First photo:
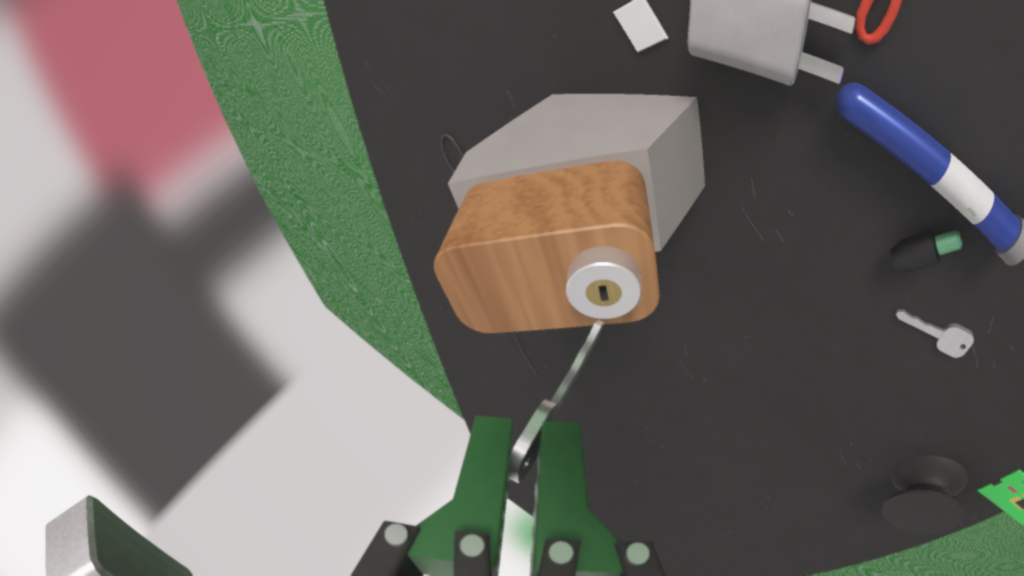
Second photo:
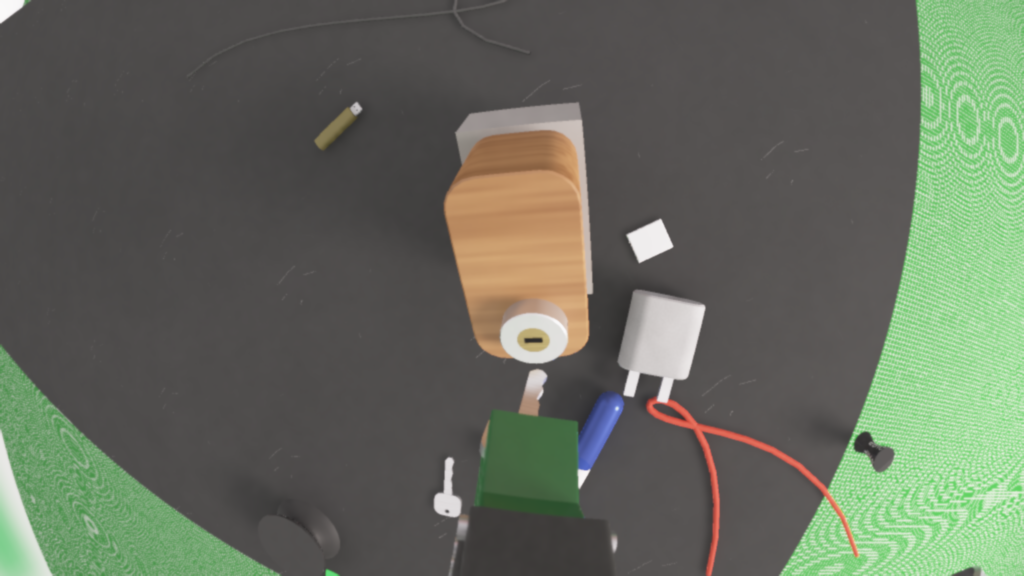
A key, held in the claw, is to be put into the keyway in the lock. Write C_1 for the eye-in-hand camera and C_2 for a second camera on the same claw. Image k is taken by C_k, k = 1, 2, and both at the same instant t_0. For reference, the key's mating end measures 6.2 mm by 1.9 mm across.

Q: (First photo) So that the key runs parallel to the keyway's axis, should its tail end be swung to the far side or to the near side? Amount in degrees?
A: 5° to the near side

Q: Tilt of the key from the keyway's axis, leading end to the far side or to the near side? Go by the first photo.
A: near side

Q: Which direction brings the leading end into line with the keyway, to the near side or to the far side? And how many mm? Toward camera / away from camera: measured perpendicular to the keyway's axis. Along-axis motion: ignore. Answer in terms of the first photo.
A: 3.0 mm to the far side

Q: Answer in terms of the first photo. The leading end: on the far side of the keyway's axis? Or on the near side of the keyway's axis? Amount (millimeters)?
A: 3.0 mm to the near side

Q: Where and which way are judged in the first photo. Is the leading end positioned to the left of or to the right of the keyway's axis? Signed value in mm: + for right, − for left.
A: -0.6

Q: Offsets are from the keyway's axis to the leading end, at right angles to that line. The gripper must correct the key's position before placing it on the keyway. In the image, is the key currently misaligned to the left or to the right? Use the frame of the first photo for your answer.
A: To the left

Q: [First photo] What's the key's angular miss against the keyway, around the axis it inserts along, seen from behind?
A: 17 degrees clockwise

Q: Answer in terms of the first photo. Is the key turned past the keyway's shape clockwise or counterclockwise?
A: clockwise

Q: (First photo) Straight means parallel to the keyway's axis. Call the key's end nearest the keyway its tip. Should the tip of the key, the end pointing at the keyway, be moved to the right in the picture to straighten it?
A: No

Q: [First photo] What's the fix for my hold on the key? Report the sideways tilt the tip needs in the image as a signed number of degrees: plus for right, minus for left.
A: -21°
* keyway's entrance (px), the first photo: (603, 293)
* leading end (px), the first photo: (600, 323)
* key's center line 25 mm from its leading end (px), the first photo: (563, 389)
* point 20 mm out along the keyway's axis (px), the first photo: (602, 339)
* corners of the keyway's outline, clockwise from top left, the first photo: (598, 285), (606, 285), (609, 300), (601, 301)
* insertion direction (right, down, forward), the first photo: [0.17, -0.67, 0.72]
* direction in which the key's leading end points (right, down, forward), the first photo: [0.50, -0.67, 0.55]
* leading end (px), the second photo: (539, 372)
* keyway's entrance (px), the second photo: (533, 340)
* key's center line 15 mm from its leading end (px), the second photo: (534, 393)
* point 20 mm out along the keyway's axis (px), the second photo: (529, 381)
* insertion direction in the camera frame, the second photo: [0.11, -0.59, 0.80]
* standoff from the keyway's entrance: 16.3 mm
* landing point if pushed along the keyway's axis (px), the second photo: (541, 339)
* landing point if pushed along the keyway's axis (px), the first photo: (601, 286)
